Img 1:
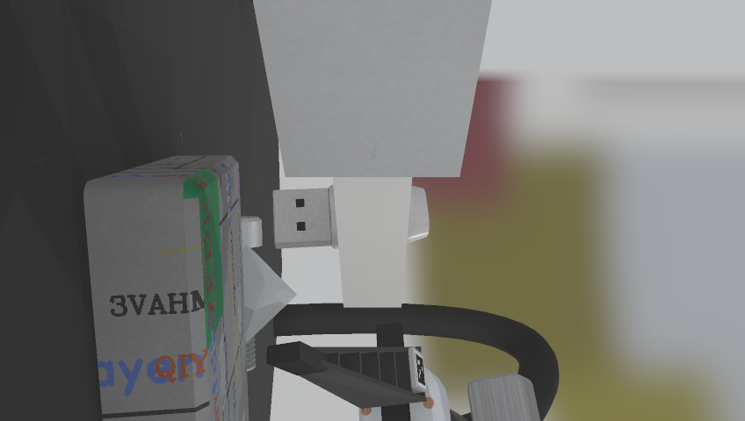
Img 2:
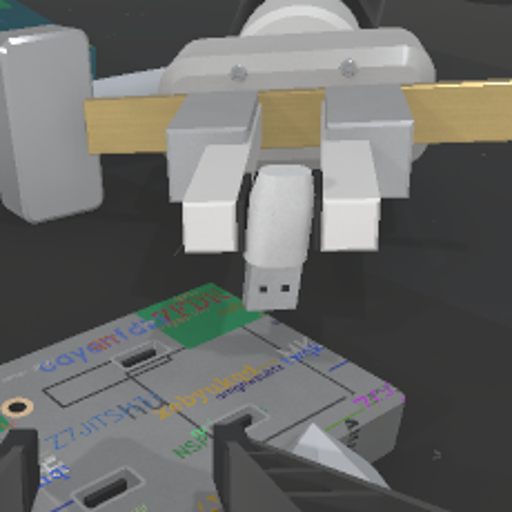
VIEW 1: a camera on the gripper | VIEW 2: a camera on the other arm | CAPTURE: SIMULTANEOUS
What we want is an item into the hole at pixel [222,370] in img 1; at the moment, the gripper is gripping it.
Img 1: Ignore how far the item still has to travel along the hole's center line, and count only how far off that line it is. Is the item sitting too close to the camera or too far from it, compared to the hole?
Too far
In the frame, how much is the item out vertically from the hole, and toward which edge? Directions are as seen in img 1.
30.2 mm, toward the top edge
